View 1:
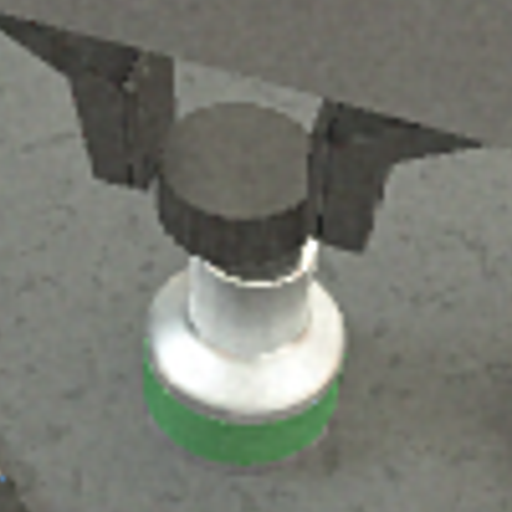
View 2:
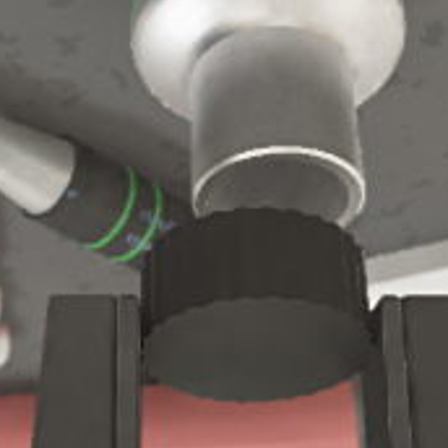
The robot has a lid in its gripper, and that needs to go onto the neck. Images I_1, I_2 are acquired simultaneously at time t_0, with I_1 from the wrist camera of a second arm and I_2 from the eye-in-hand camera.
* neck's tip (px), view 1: [255, 237]
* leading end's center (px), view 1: [236, 206]
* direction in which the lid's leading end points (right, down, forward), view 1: [-0.06, 0.66, 0.75]
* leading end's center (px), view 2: [252, 269]
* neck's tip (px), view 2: [278, 203]
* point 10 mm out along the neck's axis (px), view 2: [282, 271]
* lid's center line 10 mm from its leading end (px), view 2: [255, 342]
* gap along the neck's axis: 8.5 mm
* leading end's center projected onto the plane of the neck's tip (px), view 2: [249, 212]
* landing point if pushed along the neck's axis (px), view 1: [233, 239]
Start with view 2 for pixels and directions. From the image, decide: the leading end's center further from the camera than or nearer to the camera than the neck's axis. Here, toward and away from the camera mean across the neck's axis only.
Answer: further
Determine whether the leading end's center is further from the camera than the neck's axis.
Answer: yes
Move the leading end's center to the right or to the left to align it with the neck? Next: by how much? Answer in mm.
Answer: 3.7 mm right
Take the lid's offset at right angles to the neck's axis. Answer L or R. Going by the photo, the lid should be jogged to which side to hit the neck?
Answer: R
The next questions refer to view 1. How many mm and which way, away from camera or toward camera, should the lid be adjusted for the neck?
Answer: 1.1 mm away from the camera.
